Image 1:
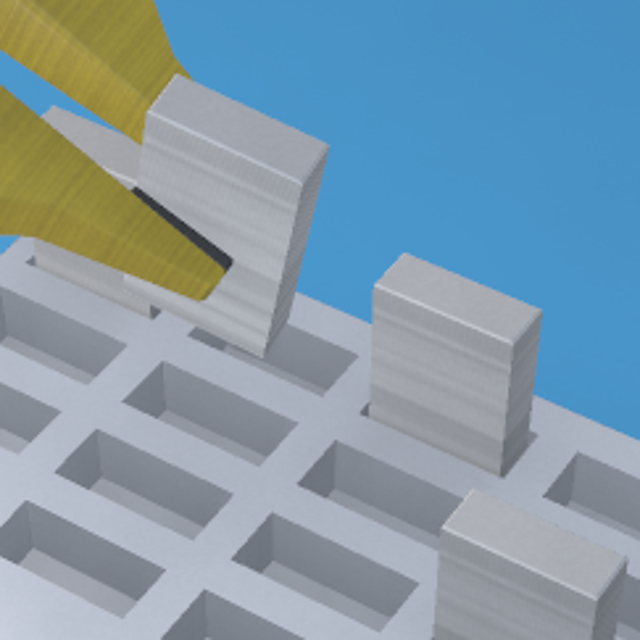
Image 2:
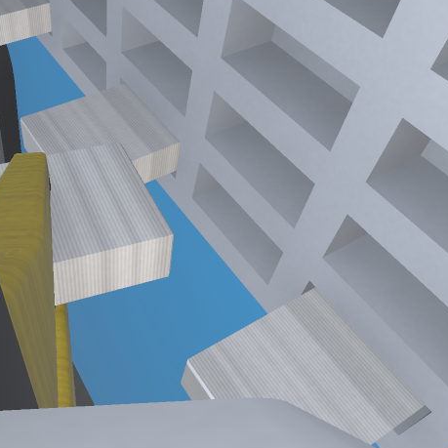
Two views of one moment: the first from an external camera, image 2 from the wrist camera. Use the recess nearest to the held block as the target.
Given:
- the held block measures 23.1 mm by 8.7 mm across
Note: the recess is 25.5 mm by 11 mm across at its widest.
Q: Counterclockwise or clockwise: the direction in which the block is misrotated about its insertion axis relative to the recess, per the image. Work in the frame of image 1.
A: counterclockwise
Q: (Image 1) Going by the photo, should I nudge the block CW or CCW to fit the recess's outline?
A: Nudge it 8° CW.
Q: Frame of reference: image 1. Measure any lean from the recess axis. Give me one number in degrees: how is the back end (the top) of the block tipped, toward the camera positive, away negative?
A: +8°
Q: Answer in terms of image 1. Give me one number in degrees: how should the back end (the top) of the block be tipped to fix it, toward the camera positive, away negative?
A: -8°
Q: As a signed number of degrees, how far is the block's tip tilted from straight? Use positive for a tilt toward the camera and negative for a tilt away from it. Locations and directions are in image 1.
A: -8°
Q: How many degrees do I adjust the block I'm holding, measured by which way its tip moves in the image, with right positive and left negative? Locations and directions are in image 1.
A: 9°
